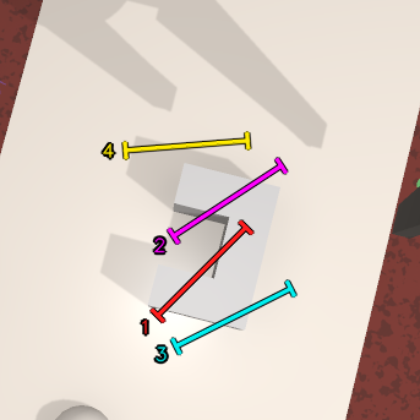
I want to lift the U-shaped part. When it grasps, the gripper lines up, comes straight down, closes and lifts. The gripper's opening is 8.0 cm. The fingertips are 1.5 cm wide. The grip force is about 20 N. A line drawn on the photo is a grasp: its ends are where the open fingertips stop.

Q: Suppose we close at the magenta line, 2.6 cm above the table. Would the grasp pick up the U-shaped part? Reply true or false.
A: true
